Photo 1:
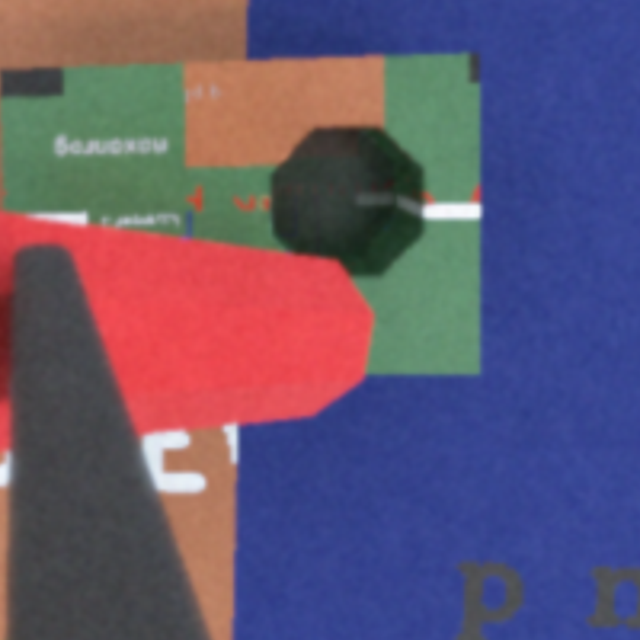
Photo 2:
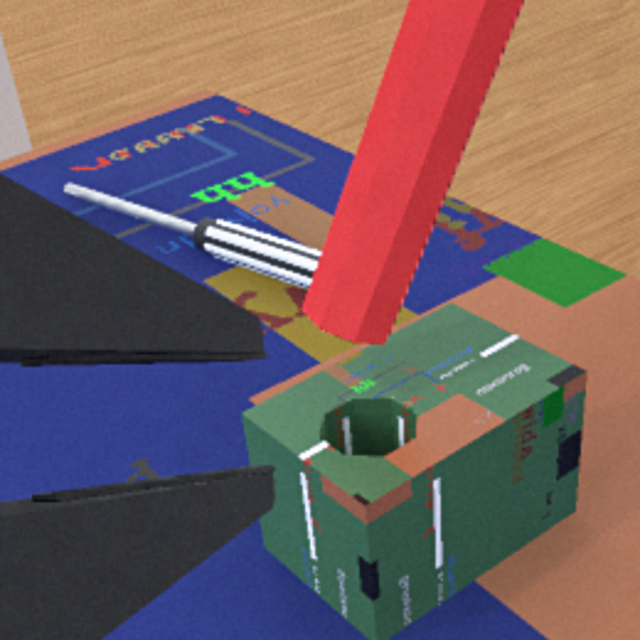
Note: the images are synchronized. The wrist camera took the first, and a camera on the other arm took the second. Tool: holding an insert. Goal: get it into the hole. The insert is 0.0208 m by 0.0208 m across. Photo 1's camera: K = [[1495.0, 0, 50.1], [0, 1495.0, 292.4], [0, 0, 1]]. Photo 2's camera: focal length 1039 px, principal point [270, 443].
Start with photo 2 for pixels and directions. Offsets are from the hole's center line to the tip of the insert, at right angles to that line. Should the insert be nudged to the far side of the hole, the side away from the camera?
No
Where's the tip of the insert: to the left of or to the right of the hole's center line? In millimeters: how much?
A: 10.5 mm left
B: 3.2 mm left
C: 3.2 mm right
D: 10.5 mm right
B
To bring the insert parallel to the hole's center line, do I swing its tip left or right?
Right
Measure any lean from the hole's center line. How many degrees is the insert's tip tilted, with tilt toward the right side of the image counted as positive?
-24°
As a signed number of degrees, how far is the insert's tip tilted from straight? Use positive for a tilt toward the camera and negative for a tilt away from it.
+8°
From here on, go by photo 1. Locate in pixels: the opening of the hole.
[347, 202]
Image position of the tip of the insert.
[295, 333]
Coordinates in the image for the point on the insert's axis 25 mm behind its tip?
[221, 331]
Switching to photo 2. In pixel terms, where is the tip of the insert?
[346, 322]
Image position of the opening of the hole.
[368, 425]
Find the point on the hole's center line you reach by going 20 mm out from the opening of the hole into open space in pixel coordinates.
[363, 352]
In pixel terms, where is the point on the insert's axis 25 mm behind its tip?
[383, 223]
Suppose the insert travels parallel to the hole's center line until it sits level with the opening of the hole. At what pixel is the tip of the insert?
[351, 380]
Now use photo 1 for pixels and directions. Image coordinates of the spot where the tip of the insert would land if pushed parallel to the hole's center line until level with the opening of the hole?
[289, 316]
